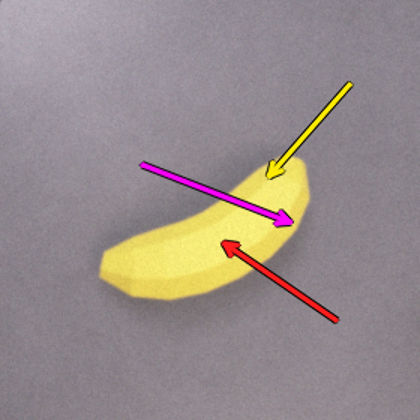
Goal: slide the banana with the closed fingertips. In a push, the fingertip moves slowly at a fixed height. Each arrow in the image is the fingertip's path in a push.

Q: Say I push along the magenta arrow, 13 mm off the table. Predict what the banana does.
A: It slides, and turns clockwise by about 35° (seen from above).
